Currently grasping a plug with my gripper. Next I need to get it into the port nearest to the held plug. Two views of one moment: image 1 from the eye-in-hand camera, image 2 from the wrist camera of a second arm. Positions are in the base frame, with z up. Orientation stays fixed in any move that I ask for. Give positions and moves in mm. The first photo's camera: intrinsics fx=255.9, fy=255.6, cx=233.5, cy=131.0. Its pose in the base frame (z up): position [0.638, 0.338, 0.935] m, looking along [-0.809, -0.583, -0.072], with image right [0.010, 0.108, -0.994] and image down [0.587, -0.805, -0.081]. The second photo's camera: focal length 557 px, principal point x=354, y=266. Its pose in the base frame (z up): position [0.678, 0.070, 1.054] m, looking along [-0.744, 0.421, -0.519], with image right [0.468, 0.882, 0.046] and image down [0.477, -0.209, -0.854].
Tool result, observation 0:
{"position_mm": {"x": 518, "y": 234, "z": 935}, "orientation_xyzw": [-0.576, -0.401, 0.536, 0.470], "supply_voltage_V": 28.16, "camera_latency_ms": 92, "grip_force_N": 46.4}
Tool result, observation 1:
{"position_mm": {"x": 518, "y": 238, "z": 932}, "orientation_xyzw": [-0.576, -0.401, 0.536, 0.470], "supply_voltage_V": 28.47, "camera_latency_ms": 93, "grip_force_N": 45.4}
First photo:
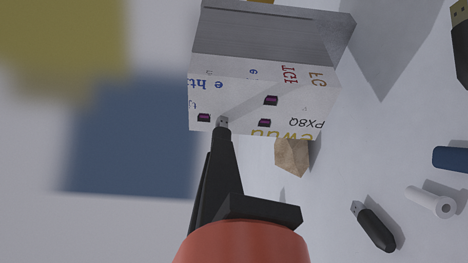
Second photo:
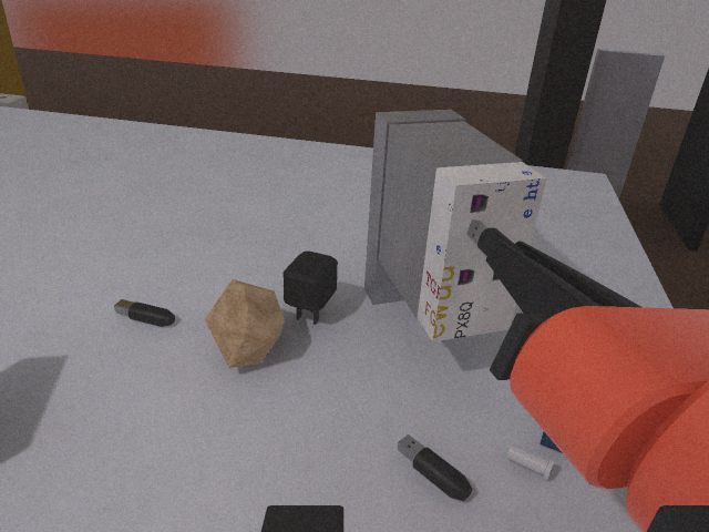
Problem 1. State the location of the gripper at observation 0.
{"x": 518, "y": 234, "z": 935}
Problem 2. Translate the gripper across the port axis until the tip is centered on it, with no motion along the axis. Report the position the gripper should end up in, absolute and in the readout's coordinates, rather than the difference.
{"x": 518, "y": 238, "z": 945}
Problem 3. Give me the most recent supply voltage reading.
28.47 V
